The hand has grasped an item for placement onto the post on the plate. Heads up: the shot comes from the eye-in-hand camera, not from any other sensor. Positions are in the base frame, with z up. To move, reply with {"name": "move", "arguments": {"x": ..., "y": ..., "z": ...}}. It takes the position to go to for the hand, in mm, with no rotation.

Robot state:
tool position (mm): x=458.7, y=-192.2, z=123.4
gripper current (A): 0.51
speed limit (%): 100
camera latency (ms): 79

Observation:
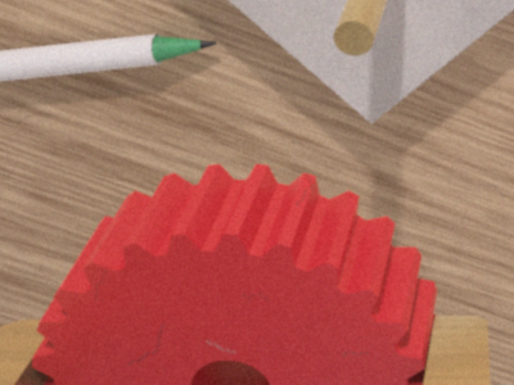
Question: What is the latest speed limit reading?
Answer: 100%

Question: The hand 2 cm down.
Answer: {"name": "move", "arguments": {"x": 458.7, "y": -192.2, "z": 103.4}}

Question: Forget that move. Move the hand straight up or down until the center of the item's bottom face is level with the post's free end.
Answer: {"name": "move", "arguments": {"x": 458.7, "y": -192.2, "z": 62.2}}
